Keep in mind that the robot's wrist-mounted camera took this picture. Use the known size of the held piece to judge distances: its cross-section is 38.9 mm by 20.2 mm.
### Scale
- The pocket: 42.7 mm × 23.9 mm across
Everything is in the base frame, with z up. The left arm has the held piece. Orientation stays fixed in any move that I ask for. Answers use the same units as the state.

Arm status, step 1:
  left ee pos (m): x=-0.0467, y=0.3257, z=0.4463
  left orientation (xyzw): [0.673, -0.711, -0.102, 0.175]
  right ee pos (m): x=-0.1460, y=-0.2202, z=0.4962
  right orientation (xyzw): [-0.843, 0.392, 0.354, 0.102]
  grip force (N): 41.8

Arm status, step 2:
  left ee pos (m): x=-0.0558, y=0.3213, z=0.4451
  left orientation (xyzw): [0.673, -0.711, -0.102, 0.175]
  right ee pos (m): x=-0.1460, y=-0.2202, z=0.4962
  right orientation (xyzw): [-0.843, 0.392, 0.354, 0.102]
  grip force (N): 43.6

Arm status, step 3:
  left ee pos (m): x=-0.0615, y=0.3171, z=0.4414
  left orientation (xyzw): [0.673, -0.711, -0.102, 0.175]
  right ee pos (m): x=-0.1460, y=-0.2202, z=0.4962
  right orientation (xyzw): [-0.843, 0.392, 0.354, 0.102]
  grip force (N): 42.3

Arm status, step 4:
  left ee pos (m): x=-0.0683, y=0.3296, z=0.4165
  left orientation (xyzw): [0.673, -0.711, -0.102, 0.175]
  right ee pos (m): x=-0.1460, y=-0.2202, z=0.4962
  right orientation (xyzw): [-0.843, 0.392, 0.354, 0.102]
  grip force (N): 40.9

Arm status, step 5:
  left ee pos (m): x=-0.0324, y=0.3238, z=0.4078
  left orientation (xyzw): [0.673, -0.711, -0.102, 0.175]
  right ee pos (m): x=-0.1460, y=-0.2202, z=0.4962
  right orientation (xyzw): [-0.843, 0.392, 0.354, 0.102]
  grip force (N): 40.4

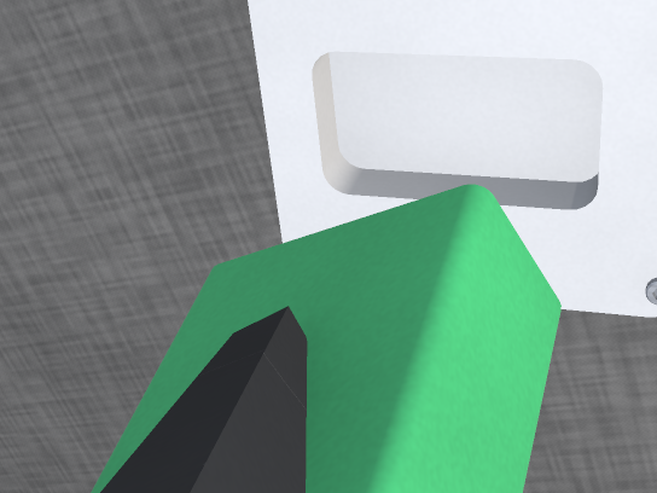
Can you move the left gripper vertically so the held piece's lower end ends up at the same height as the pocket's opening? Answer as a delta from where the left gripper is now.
x=0.0000, y=0.0000, z=-0.0440
